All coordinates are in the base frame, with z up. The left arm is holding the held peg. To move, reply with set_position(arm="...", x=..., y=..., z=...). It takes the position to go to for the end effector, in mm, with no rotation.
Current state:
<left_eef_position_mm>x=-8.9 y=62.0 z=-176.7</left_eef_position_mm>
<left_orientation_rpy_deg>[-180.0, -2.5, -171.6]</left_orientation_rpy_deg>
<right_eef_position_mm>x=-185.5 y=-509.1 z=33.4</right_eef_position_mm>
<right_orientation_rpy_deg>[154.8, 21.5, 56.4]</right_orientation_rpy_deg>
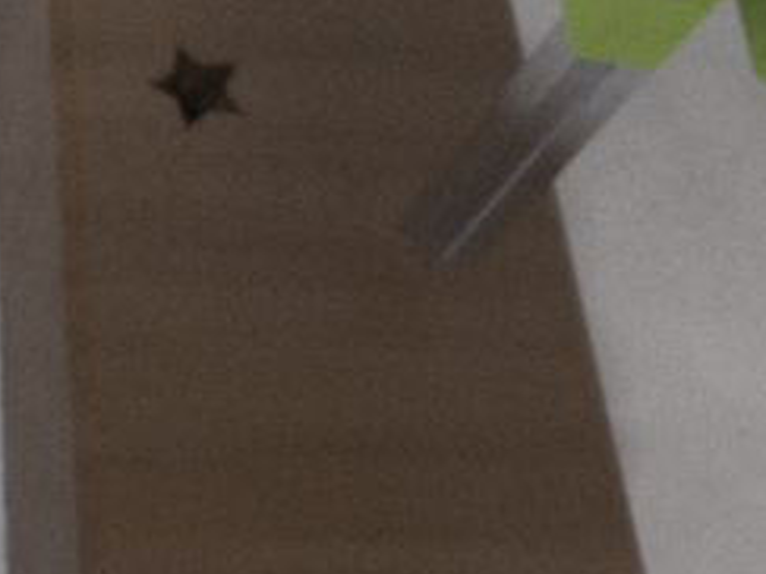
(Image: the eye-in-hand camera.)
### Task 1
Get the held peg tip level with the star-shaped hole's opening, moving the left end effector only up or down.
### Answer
set_position(arm="left", x=-8.9, y=62.0, z=-183.1)

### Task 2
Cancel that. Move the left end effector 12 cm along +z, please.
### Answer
set_position(arm="left", x=-8.9, y=62.0, z=-56.7)

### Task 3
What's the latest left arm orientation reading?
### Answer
[-180.0, -2.5, -171.6]
